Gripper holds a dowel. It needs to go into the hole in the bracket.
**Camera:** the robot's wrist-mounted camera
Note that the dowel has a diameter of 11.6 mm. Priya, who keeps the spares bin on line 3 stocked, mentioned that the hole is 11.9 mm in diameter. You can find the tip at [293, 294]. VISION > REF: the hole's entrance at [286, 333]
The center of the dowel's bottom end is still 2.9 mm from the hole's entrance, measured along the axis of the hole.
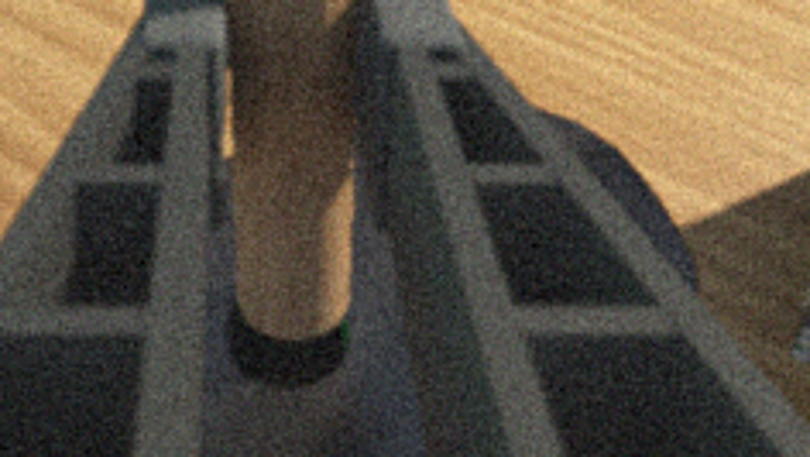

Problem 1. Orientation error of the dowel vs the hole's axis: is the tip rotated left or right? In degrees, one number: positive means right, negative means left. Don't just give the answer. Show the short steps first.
Tip at [293, 294]
30 mm back along its center line: [291, 83]
If it were straight, that would be at [297, 104]
The difference has a component of 6.4 px left
At about 11.03 px/mm, that's 6.4 / 11.03 = 0.6 mm
Its top leans asin(0.6 / 30) = 1° that way, so its tip points right
Answer: 1
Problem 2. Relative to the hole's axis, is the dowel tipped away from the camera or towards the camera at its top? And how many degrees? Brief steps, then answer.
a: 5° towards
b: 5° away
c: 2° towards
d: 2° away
If it were straight, the dowel would be seen about 34° from end-on
It's seen about 39° from end-on
Its top leans 39 - 34 = 5° away from the camera, so its tip points towards the camera
Answer: b
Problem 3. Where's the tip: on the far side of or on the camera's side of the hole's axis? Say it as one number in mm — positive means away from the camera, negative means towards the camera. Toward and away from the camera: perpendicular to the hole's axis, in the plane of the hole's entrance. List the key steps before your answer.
Tip at [293, 294], hole at [286, 333]
Gap along the axis ≈ 2.9 mm
Pushed straight in, it lands at [292, 309]
Its miss has a component of 23.6 px away from the camera
Scale that way ≈ 8.15 px/mm
Offset = 23.6 / 8.15 = 2.9 mm
Answer: 2.9
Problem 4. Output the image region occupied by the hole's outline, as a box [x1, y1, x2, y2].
[230, 285, 343, 383]
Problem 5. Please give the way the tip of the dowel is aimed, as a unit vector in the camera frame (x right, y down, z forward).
[0.03, 0.77, 0.63]
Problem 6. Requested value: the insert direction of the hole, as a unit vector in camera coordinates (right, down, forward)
[0.02, 0.72, 0.70]
